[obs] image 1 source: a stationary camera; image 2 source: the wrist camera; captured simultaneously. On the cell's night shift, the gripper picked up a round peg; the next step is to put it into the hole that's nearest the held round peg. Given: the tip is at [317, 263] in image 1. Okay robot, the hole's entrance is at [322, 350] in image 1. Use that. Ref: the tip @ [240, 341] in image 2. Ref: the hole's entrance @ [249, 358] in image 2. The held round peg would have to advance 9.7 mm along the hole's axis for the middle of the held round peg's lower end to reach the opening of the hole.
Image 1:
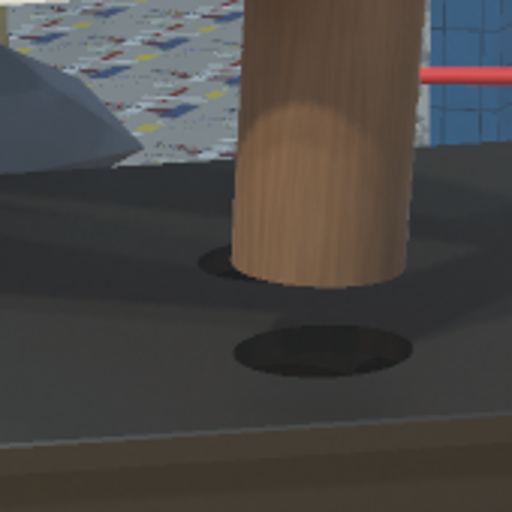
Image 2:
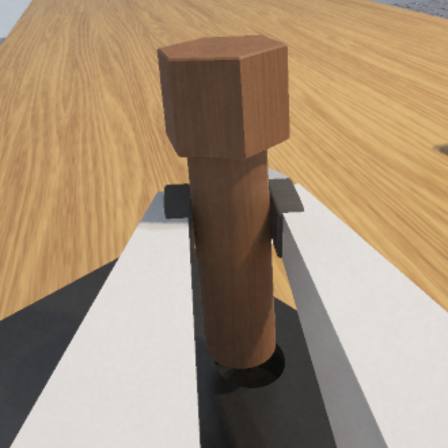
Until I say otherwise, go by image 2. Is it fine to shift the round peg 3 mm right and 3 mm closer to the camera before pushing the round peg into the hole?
Not yet. That move goes the wrong way. Swing the round peg's rear end 3° right and 3° closer to the camera, pivoting on its tip. Move the round peg 3 mm right and 3 mm farther from the camera. Then guide it straight in.
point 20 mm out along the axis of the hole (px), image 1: [322, 188]
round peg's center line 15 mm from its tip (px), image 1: [325, 141]
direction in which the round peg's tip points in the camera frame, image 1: [-0.01, 0.91, 0.42]
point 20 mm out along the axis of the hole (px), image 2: [249, 307]
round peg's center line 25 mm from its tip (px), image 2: [235, 270]
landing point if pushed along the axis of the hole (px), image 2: [240, 365]
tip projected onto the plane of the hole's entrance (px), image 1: [318, 340]
